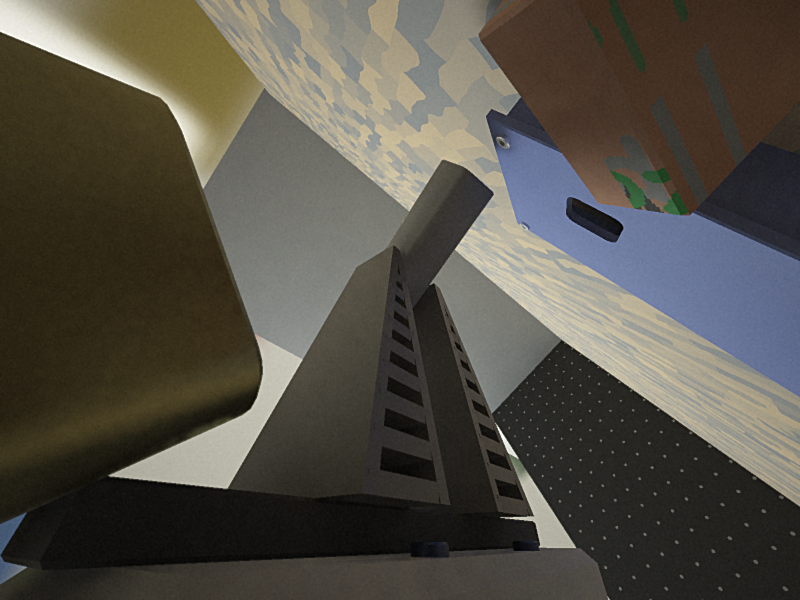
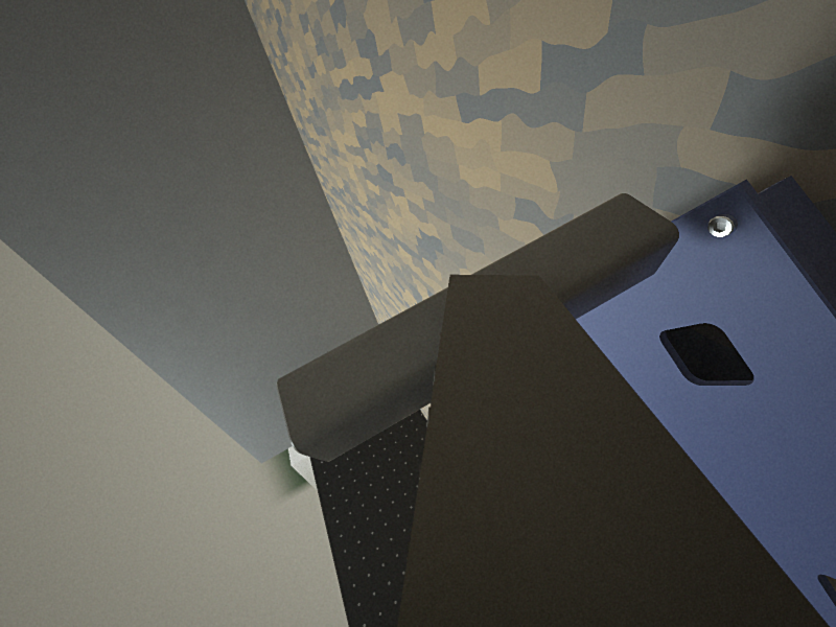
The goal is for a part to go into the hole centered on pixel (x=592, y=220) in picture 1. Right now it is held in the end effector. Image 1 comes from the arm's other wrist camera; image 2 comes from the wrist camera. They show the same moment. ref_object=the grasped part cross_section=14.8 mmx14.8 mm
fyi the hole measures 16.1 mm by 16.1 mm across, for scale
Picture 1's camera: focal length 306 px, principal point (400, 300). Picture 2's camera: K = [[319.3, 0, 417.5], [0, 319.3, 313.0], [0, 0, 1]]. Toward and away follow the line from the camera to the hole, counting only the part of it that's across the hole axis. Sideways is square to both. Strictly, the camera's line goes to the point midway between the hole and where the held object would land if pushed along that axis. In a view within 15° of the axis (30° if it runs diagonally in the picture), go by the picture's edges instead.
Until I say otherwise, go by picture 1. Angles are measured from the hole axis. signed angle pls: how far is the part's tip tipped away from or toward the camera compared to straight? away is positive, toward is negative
-7.1°

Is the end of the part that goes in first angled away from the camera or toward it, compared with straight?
toward

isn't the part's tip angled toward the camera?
yes

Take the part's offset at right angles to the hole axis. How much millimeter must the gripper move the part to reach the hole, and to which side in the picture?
35.2 mm to the right

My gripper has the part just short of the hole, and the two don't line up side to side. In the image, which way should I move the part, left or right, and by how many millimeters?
Right, 35.2 mm

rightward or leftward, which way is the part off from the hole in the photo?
leftward
